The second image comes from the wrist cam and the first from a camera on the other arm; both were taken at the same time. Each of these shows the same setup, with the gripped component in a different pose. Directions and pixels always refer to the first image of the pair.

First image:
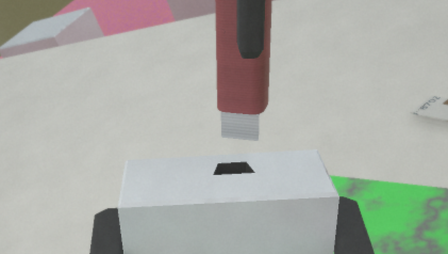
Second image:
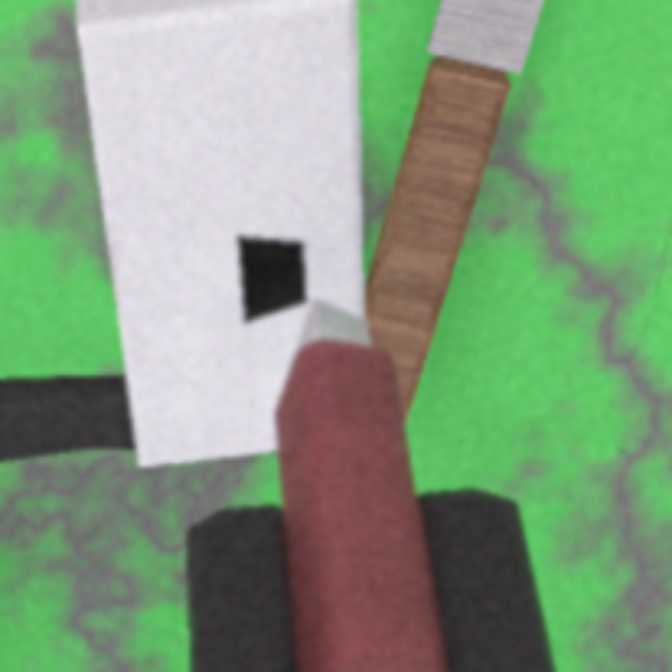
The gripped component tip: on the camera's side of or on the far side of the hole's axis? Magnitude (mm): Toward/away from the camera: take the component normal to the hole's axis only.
Far side, 3.7 mm
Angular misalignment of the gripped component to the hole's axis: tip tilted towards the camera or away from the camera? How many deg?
Away, 3°
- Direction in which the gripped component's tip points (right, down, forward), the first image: [0.07, 0.81, 0.58]
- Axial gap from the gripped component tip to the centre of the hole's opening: 6.1 mm

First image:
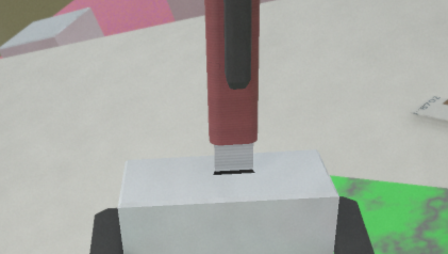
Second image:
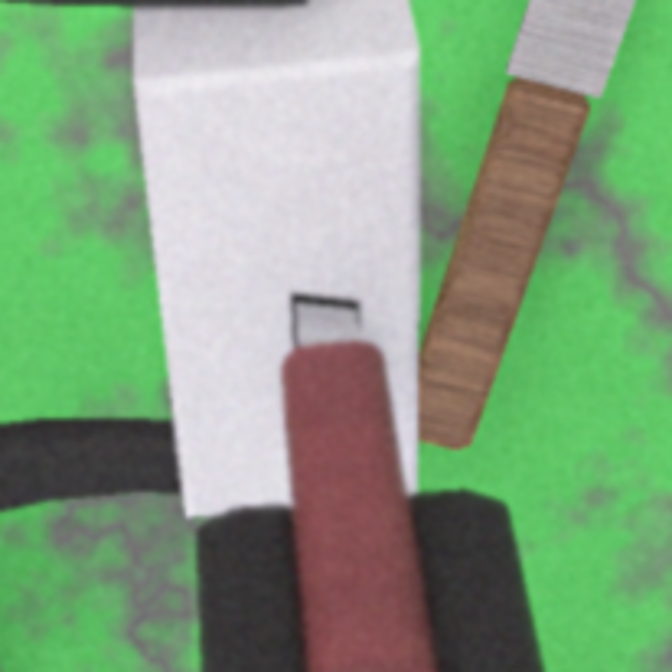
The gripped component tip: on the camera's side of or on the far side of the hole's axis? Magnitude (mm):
0.0 mm
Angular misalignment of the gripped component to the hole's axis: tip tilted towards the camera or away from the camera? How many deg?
0°
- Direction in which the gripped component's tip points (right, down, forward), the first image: [0.07, 0.84, 0.54]
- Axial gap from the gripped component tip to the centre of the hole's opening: 0.7 mm

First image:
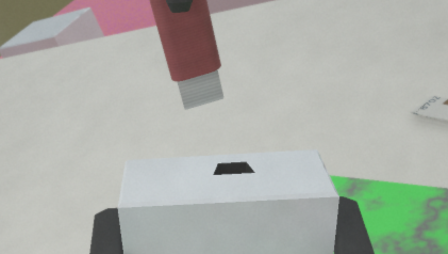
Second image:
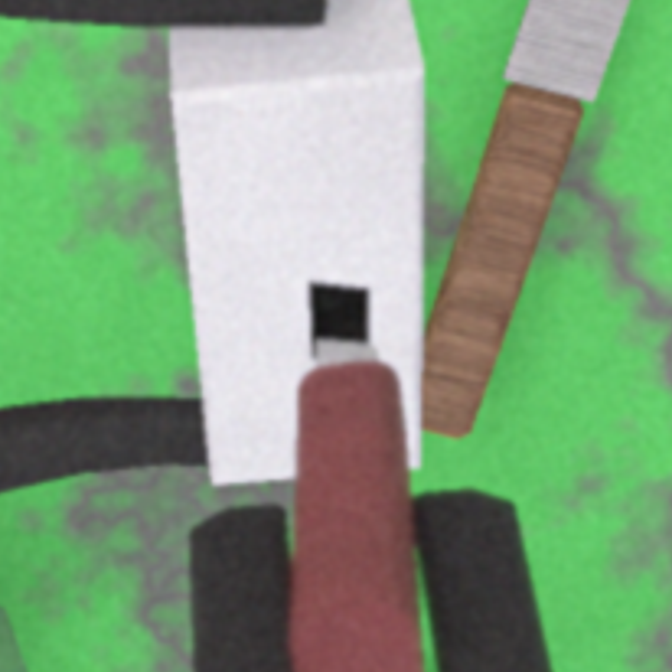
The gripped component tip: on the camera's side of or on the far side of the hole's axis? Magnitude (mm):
Camera's side, 0.5 mm
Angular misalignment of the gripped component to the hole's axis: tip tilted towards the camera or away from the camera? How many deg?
Away, 5°
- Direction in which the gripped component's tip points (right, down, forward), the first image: [0.27, 0.77, 0.57]
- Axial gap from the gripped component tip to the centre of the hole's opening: 15.7 mm

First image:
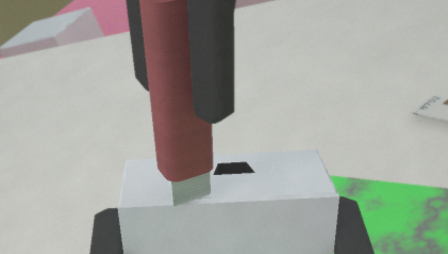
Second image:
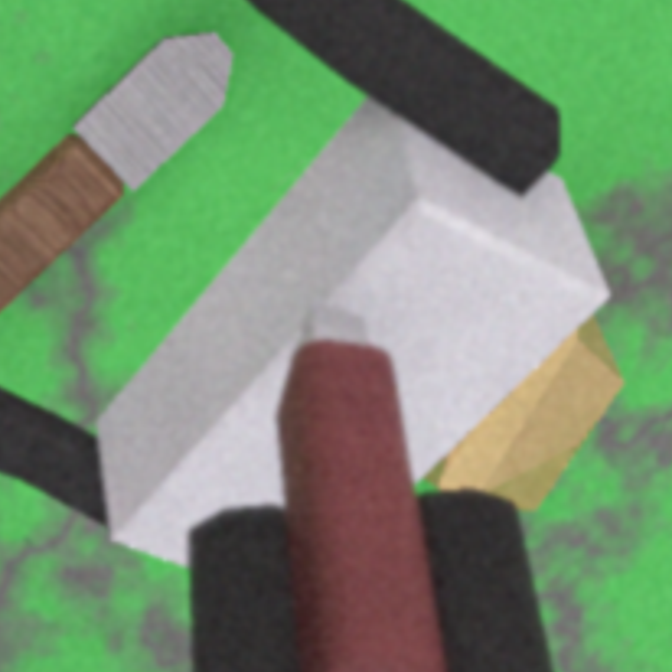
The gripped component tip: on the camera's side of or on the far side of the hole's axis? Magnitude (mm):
Camera's side, 11.7 mm
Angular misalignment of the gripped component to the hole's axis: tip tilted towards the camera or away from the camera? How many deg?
Away, 7°
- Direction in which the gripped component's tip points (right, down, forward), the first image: [0.09, 0.77, 0.64]
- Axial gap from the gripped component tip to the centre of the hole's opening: 0.6 mm

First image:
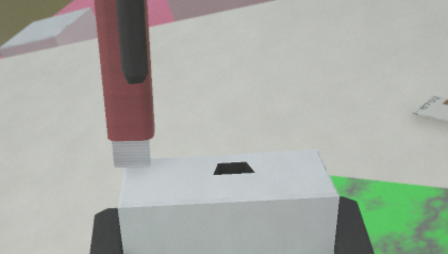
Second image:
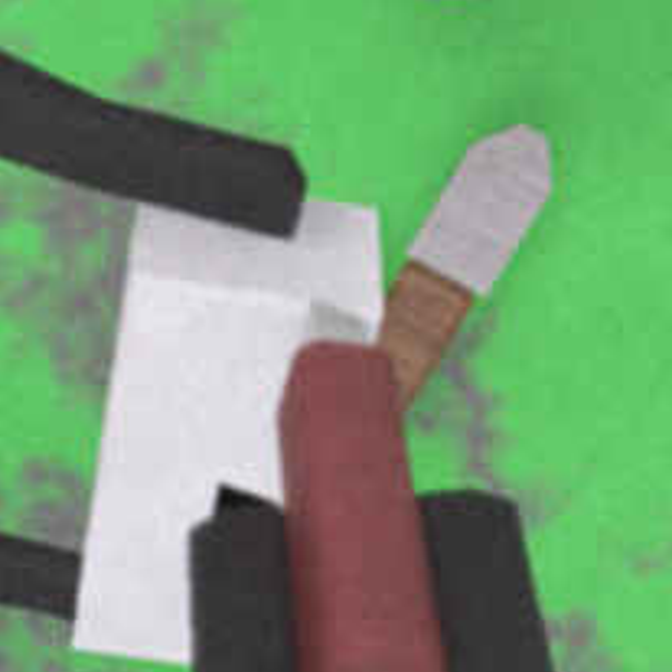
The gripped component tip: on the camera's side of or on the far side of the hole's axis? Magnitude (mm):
Far side, 3.7 mm
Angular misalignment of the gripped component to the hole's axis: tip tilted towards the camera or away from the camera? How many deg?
Towards, 4°
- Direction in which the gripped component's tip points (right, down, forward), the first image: [0.05, 0.88, 0.48]
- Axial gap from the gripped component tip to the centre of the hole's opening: 0.9 mm
